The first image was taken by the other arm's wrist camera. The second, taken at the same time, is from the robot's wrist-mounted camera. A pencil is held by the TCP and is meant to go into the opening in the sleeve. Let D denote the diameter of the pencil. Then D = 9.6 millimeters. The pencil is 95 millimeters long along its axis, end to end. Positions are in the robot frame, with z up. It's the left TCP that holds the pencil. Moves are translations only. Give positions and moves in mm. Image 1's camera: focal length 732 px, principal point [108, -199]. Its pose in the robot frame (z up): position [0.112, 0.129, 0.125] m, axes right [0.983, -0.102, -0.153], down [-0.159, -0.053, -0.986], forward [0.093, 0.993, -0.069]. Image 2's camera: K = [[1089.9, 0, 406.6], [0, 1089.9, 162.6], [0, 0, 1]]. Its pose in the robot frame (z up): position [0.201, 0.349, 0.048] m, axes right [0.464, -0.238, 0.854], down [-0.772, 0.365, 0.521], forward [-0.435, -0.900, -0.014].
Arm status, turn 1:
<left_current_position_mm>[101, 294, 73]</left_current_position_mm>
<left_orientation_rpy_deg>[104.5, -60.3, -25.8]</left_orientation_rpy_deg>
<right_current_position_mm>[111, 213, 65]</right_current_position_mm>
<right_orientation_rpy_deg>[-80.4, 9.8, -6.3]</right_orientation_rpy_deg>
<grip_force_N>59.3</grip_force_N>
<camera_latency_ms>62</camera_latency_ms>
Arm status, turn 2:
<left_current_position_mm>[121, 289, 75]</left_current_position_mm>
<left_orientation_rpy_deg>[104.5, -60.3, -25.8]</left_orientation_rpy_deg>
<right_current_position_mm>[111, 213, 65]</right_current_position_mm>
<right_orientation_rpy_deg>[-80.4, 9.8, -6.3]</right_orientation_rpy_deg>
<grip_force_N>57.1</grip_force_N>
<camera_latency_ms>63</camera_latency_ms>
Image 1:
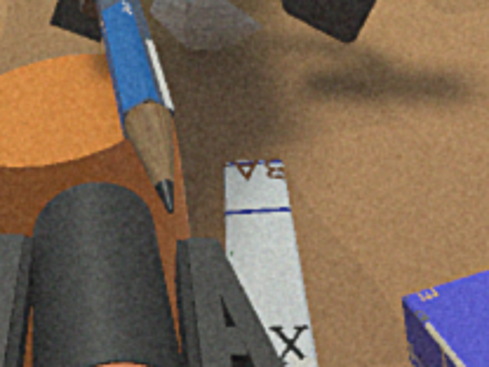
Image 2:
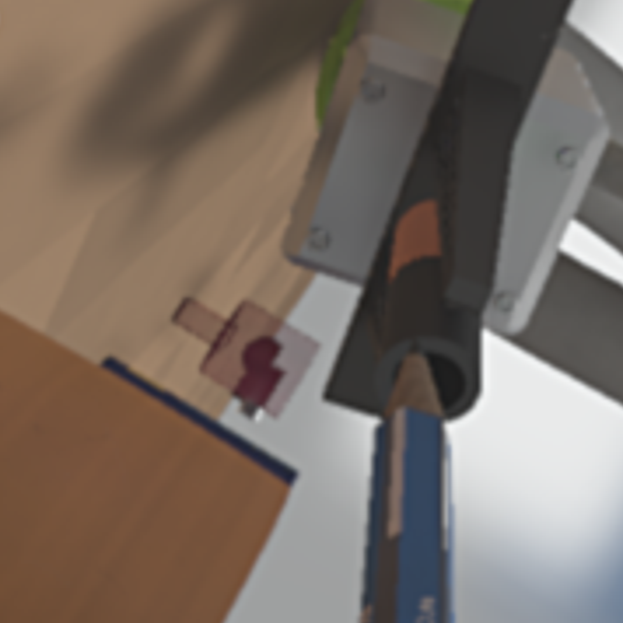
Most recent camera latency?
63 ms

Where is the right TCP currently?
[111, 213, 65]

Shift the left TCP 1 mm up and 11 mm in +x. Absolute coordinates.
[132, 289, 76]
